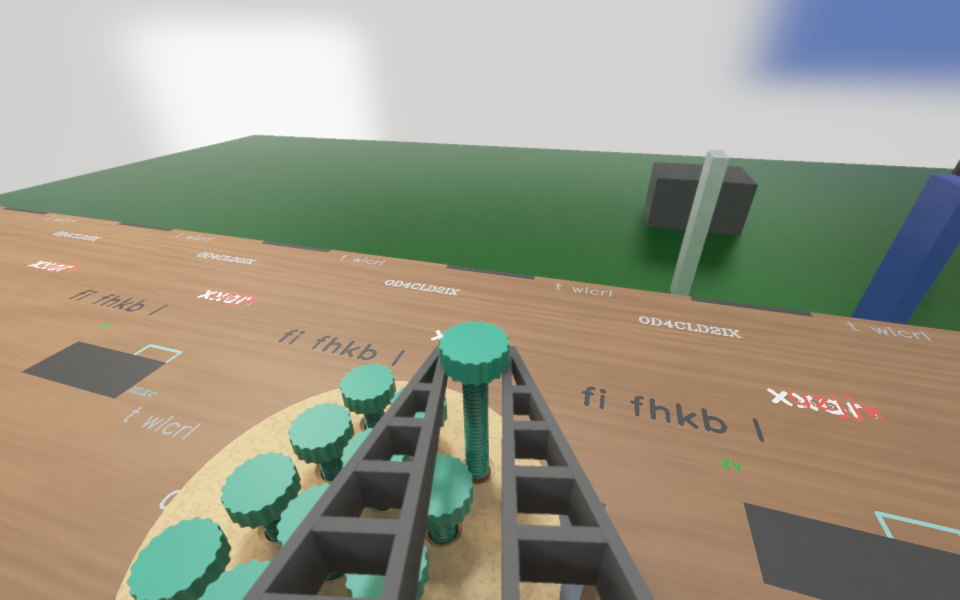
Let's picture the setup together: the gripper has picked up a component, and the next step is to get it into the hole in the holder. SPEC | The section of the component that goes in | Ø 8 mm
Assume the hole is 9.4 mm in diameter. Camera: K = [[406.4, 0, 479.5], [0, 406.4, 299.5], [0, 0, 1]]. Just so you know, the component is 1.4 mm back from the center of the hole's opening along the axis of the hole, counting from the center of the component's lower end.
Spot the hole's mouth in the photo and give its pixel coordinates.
[477, 468]
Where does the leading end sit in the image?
[477, 468]
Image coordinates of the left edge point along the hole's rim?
[464, 469]
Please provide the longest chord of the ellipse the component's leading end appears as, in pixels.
22 px
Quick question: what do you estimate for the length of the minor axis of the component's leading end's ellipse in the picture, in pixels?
20 px
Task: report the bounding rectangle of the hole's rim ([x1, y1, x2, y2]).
[464, 457, 491, 480]
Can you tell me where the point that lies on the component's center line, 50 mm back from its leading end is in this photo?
[474, 354]
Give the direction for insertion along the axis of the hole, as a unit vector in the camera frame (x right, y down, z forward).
[0.01, 0.85, 0.53]
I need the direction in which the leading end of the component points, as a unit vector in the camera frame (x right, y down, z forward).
[0.01, 0.85, 0.53]
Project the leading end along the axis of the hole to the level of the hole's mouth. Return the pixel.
[477, 471]
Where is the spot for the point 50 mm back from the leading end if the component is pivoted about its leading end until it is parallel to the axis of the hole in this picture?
[474, 354]
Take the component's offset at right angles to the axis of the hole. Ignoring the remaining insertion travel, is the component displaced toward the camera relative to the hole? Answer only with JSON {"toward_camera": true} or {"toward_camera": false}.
{"toward_camera": true}
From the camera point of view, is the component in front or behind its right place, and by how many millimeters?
In front, 1 mm
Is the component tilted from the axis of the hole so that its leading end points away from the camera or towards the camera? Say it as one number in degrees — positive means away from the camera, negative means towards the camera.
0
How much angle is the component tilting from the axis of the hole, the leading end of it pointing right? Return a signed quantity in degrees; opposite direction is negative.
0
